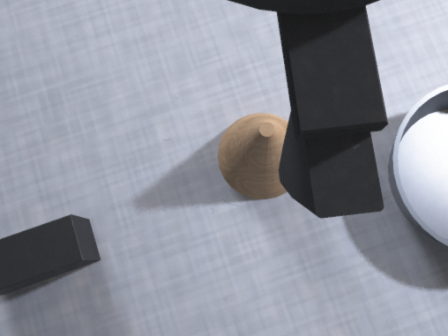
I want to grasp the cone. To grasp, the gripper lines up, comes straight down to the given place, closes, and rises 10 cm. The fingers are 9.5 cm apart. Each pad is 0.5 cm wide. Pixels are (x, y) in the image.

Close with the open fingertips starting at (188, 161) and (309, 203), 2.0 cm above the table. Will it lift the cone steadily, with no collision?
No
